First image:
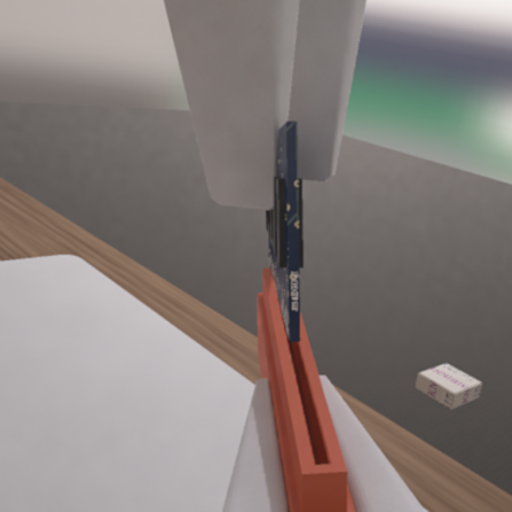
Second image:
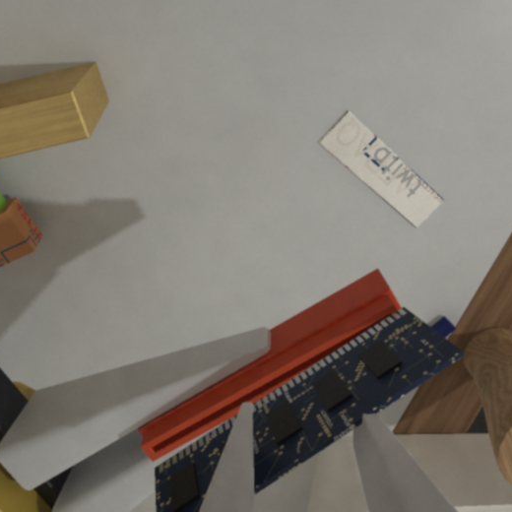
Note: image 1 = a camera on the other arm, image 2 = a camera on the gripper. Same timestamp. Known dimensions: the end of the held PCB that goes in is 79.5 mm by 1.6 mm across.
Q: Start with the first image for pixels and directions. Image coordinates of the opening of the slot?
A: [292, 339]
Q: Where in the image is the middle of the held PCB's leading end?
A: [280, 291]
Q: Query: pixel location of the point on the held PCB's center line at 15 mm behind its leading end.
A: [278, 216]
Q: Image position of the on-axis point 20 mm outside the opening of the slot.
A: [291, 241]
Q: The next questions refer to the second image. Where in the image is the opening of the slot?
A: [270, 385]
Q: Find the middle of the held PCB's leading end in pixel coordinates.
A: [283, 386]
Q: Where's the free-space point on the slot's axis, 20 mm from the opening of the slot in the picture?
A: [273, 427]
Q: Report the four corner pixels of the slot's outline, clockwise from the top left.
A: [154, 446], [386, 316], [389, 321], [158, 451]
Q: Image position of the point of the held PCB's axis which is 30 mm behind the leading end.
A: [314, 446]
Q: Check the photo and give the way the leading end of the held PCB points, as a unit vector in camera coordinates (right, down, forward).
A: [-0.24, -0.19, 0.95]
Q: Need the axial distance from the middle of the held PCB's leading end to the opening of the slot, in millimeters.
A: 8.1 mm
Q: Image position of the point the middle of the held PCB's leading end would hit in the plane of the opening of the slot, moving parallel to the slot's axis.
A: [281, 371]
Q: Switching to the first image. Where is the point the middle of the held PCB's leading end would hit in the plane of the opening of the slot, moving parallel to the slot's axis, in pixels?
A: [280, 328]
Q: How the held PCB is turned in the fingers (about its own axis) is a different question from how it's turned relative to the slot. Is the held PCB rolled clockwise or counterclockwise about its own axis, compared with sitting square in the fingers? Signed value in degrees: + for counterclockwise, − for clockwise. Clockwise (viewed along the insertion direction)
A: 30
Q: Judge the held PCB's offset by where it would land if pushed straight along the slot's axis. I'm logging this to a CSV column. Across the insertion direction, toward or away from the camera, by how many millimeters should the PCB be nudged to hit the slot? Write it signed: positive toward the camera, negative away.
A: 4.8
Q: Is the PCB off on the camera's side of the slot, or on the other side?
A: the other side
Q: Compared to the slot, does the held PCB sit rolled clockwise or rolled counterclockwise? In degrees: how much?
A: Clockwise, 2°
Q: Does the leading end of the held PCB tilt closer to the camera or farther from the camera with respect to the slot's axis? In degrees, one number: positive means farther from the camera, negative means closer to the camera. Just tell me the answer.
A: -11
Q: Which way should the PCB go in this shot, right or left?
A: It should go right.
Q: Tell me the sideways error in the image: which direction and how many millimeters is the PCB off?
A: Left, 2.4 mm
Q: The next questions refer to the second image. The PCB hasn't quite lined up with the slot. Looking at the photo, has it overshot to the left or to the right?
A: It has overshot to the right.
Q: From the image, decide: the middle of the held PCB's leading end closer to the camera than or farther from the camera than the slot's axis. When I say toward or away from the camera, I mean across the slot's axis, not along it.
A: Closer
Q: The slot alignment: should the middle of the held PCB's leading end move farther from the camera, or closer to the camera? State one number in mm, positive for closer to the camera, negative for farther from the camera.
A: -3.9
